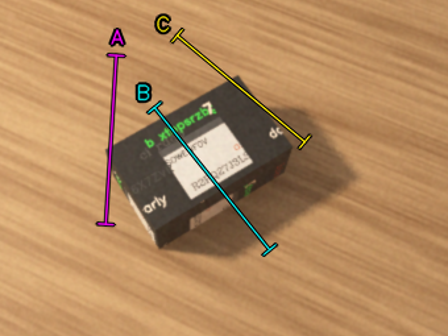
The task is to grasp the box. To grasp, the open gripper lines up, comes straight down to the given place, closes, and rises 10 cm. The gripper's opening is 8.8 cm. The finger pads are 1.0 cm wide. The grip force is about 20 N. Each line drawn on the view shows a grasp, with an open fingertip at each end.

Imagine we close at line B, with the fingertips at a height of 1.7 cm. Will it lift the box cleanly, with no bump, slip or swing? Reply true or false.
true
